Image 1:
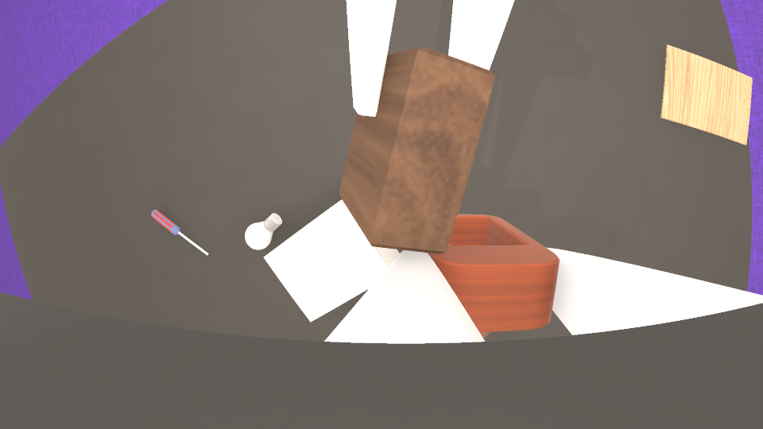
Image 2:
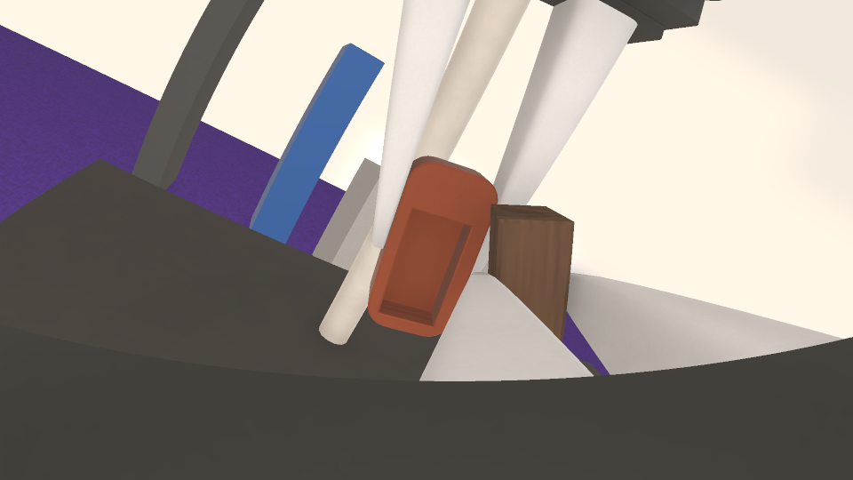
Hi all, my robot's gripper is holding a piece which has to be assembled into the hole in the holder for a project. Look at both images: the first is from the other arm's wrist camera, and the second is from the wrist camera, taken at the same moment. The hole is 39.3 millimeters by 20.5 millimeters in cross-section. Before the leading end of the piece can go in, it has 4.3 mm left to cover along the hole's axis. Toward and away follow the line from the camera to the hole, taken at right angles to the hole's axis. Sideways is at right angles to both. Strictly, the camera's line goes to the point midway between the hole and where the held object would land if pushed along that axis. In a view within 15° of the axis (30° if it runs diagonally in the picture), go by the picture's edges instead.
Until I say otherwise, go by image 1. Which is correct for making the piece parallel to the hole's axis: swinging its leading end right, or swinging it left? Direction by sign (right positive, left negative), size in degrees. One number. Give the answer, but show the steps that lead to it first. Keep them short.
Leading end at (384, 223)
30 mm back along its center line: (412, 109)
If it were straight, that would be at (385, 106)
The difference has a component of 27.9 px right
At about 4.01 px/mm, that's 27.9 / 4.01 = 7.0 mm
Its tail end leans asin(7.0 / 30) = 13° that way, so its leading end points left
So: 13
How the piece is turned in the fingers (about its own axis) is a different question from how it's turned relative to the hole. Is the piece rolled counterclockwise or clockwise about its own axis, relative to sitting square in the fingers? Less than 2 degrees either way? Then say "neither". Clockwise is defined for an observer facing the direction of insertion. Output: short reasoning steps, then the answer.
Across its leading end, its midline runs from (354, 218) to (412, 226)
Square in the fingers, that would run from (354, 218) to (412, 226)
So it's rolled about 0°
So: neither
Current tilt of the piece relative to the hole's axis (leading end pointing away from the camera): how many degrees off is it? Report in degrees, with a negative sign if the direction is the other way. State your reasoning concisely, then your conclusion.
If it were straight, the piece would be seen about 78° from end-on
It's seen about 74° from end-on
Its tail end leans 78 - 74 = 4° toward the camera, so its leading end points away from the camera
So: 4
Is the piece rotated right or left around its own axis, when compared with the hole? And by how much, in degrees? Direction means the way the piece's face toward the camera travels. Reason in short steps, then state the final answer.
Across its leading end, its midline runs from (354, 218) to (412, 226)
Matched to the hole, that would run from (354, 215) to (414, 230)
So it's rolled about 18° right
So: 18 degrees right
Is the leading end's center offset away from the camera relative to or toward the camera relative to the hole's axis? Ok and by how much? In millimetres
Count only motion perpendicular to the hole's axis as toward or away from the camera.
18.0 mm toward
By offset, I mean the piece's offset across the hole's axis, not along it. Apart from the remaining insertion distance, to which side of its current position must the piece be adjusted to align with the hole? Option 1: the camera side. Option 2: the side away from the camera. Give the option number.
2
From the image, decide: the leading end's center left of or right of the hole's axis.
left
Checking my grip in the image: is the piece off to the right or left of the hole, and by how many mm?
Left, 25.1 mm
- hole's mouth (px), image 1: (473, 228)
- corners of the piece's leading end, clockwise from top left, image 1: (342, 199), (392, 206), (438, 253), (372, 246)
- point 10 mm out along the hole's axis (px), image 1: (475, 195)
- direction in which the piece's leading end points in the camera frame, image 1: [-0.23, 0.94, 0.26]
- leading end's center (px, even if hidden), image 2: (515, 259)
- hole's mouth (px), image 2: (423, 272)
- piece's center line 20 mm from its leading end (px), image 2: (522, 274)
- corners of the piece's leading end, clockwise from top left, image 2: (493, 207), (542, 208), (534, 309), (488, 308)
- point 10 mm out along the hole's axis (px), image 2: (425, 284)
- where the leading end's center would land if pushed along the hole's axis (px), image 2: (512, 255)
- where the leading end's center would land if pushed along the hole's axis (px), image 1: (384, 239)
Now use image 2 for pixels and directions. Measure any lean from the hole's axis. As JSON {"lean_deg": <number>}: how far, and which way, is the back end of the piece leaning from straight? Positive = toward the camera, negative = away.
{"lean_deg": 13}
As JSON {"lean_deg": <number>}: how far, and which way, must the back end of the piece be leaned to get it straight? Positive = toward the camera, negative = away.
{"lean_deg": -13}
